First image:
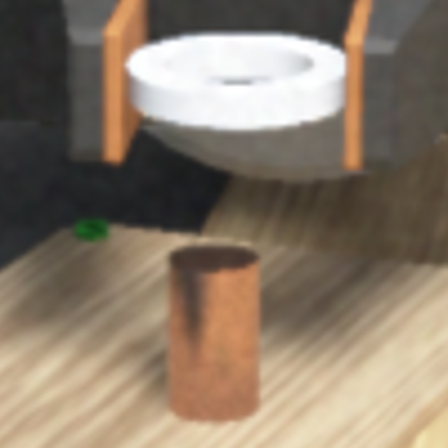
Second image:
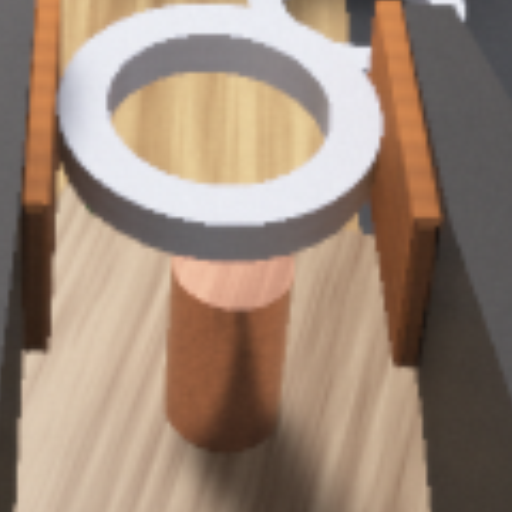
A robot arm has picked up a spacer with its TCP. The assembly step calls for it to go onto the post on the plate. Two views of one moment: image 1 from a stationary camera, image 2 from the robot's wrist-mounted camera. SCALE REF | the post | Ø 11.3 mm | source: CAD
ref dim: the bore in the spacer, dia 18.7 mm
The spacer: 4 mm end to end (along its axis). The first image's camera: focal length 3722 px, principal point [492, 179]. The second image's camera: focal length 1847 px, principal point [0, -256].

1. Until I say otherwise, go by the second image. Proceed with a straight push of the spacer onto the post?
No. Move the spacer 5.2 mm further from the camera. Then guide it straight on.

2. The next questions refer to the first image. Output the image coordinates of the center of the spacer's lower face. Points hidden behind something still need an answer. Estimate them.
[239, 98]

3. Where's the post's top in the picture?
[213, 257]

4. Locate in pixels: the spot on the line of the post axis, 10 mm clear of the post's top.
[212, 179]

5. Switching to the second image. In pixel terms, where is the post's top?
[233, 262]

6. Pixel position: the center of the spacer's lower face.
[215, 145]

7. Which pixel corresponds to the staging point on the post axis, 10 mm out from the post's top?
[239, 182]

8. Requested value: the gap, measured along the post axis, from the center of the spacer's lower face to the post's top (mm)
18.9 mm

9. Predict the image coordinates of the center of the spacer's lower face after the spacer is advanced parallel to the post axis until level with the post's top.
[204, 302]

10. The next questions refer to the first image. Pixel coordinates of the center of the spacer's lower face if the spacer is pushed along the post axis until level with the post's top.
[240, 245]
